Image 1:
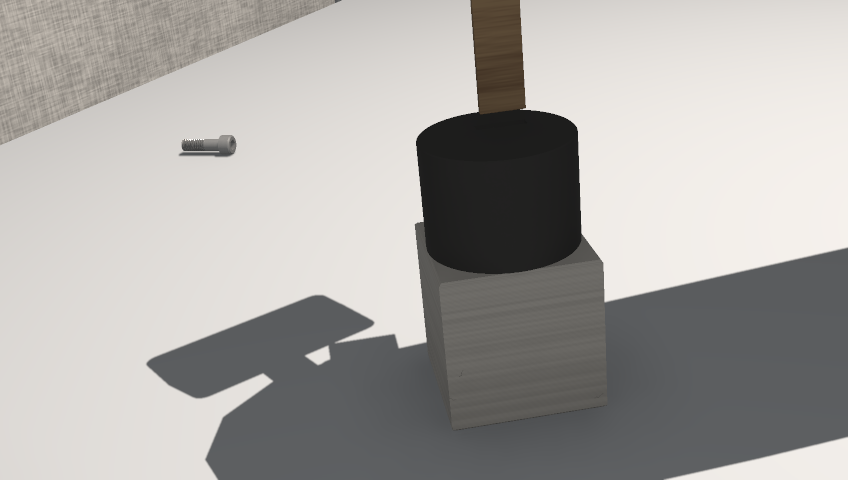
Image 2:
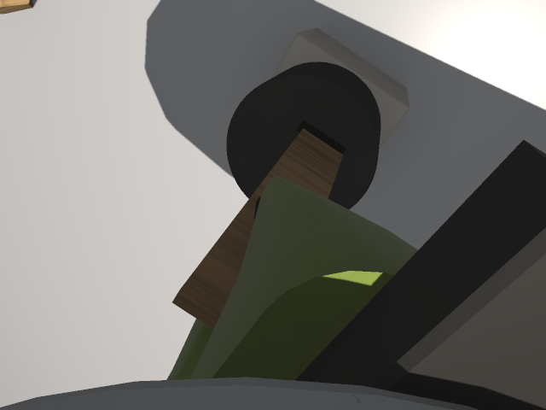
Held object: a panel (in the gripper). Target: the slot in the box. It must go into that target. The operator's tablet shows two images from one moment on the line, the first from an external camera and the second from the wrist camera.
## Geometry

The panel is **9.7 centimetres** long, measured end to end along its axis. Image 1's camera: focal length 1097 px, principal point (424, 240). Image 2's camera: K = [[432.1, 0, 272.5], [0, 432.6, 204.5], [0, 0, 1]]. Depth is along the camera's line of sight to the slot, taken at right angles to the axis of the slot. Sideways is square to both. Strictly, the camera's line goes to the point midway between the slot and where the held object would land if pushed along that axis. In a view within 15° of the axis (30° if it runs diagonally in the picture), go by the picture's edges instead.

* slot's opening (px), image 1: (500, 124)
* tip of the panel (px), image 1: (502, 110)
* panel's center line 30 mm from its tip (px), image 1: (496, 26)
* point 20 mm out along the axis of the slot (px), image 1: (497, 69)
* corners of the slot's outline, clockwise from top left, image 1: (474, 126), (524, 119), (527, 123), (476, 130)
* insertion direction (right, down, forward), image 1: [0.09, 0.91, 0.40]
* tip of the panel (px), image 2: (320, 144)
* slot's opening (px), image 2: (321, 139)
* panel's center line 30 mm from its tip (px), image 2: (305, 174)
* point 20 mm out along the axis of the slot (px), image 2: (311, 156)
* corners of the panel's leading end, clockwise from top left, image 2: (303, 128), (343, 154), (338, 161), (298, 134)
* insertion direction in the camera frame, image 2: [0.25, -0.40, 0.88]
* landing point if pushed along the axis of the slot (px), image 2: (323, 140)
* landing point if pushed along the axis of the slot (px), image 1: (503, 124)
